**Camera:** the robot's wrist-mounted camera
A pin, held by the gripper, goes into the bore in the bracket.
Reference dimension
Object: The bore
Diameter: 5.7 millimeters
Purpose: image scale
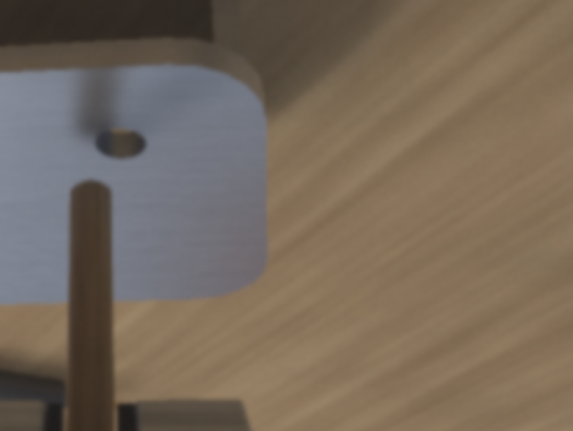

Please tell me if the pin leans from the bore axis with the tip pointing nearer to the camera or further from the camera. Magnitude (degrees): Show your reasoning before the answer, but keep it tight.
Tip at (90, 186)
20 mm back along its center line: (90, 369)
If it were straight, that would be at (81, 364)
The difference has a component of 5.8 px further from the camera
At about 4.44 px/mm, that's 5.8 / 4.44 = 1.3 mm
Its back end leans asin(1.3 / 20) = 4° that way, so its tip points nearer to the camera
Answer: Nearer, 4 deg

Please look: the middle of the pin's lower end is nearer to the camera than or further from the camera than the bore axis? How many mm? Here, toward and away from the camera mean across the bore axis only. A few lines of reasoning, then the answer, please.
Tip at (90, 186), bore at (120, 144)
Gap along the axis ≈ 3.7 mm
Pushed straight in, it lands at (92, 158)
Its miss has a component of 15.9 px further from the camera
Scale that way ≈ 5.23 px/mm
Offset = 15.9 / 5.23 = 3.0 mm
Answer: Further, 3.0 mm

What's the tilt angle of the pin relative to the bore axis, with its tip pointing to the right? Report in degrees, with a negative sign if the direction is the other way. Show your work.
Tip at (90, 186)
20 mm back along its center line: (90, 369)
If it were straight, that would be at (81, 364)
The difference has a component of 8.7 px to the right
At about 10.35 px/mm, that's 8.7 / 10.35 = 0.8 mm
Its back end leans asin(0.8 / 20) = 2° that way, so its tip points to the left
Answer: -2

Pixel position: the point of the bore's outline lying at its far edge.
(119, 158)

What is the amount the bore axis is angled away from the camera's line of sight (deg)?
55 deg

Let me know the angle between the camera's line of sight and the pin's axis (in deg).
61 deg
